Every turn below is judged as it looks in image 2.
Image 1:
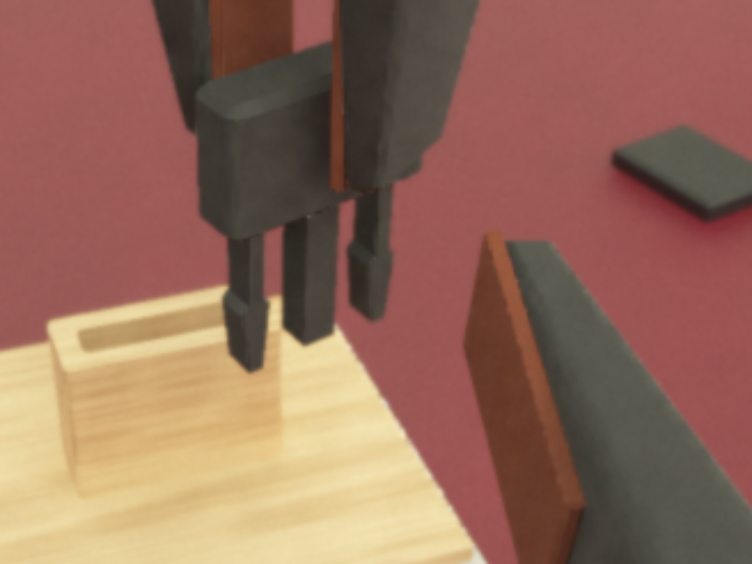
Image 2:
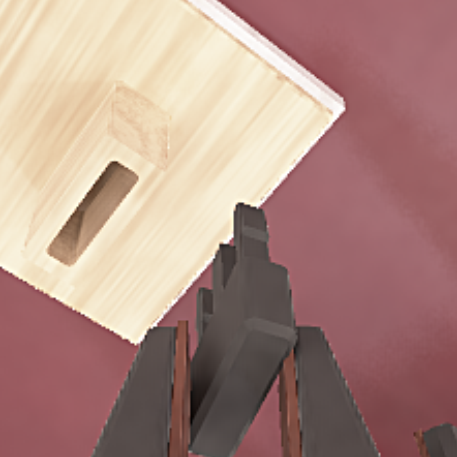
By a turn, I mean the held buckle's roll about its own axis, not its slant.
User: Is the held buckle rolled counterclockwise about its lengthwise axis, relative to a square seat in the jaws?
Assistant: no
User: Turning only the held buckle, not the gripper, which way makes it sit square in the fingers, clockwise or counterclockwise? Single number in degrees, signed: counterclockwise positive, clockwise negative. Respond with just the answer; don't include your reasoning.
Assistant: 21.6
